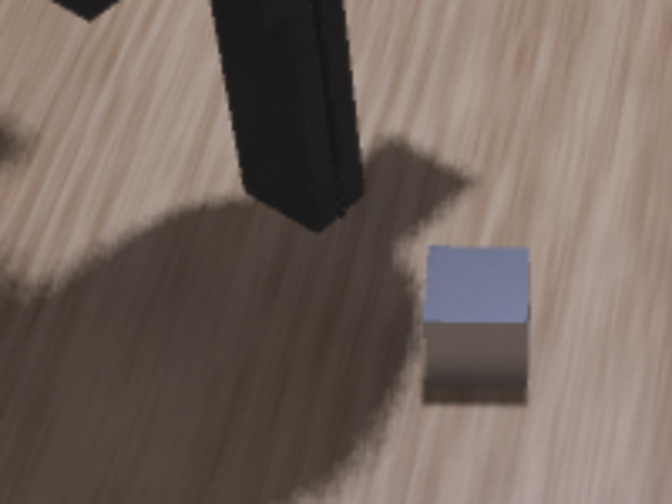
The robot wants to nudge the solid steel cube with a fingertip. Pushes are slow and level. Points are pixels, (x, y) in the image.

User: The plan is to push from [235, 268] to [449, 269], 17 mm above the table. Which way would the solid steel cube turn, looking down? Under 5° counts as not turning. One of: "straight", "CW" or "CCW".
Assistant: CW
